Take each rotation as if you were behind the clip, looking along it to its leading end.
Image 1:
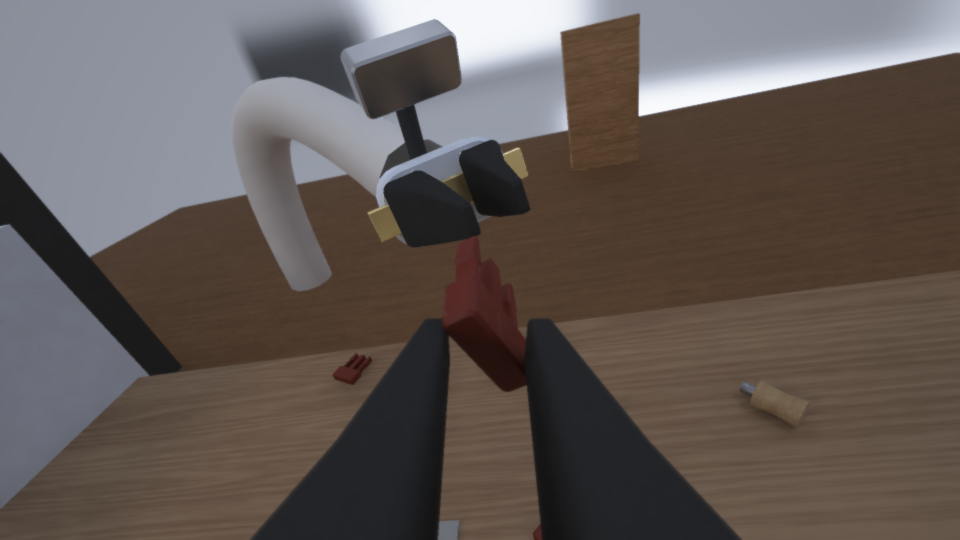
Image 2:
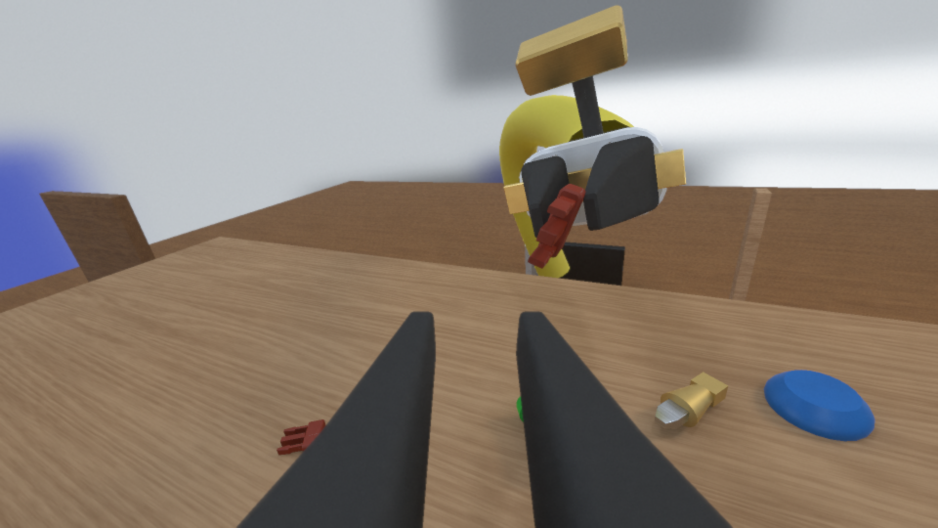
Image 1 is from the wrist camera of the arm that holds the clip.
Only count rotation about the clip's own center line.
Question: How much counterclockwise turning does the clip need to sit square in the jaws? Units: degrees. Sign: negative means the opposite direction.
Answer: -31.5
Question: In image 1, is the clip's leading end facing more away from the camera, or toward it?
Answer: Away
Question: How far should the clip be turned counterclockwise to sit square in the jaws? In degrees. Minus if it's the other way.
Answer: -31.5
